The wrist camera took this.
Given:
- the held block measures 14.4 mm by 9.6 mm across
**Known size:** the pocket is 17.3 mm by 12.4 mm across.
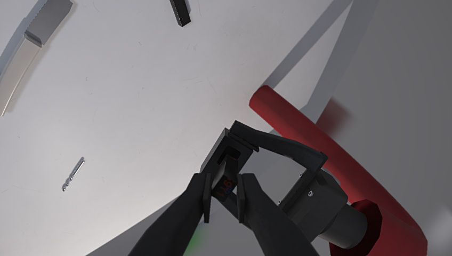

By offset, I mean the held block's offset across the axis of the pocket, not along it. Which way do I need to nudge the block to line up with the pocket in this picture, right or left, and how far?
Right, 1.1 mm
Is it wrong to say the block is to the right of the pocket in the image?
Yes
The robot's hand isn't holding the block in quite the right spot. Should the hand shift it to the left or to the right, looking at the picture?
It should shift it to the right.
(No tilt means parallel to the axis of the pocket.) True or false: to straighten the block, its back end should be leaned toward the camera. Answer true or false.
false
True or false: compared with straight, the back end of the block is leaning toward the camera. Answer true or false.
true
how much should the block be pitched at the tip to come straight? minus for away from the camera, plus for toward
+8°
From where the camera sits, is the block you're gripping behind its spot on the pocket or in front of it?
Behind
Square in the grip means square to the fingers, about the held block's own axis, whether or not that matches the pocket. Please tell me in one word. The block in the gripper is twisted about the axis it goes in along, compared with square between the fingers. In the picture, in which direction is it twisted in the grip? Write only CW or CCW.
CW
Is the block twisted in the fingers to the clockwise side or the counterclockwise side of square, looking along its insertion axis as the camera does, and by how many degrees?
the clockwise side, 32 degrees
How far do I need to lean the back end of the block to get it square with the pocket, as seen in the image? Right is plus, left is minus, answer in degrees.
3°
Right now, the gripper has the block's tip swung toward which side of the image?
Right
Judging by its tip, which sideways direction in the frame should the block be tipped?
Left
